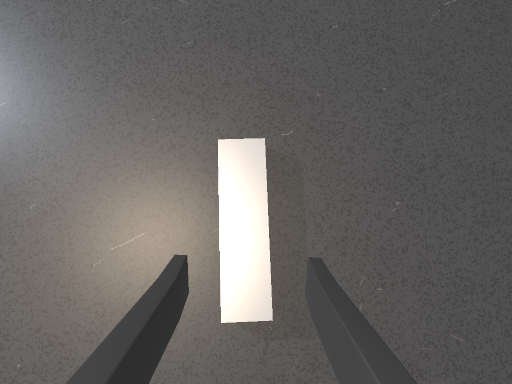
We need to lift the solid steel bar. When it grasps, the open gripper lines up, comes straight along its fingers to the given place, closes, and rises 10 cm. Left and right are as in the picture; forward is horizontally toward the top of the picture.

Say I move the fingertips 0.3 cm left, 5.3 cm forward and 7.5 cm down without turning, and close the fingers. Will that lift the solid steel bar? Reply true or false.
true
